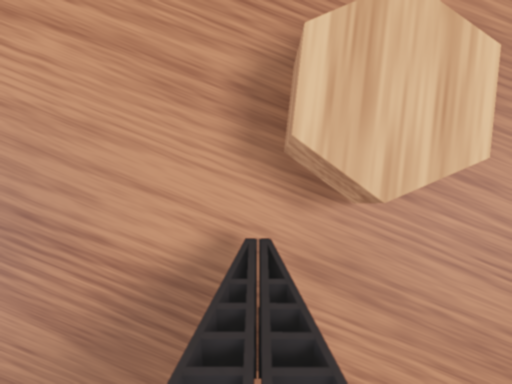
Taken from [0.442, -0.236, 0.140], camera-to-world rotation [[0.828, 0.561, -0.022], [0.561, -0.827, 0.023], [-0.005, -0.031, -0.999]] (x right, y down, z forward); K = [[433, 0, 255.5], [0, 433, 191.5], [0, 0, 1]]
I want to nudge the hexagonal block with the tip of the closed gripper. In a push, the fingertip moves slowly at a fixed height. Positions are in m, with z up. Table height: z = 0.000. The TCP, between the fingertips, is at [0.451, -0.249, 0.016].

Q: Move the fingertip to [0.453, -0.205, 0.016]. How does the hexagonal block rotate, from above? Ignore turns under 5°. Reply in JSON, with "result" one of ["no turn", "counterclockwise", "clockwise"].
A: {"result": "no turn"}
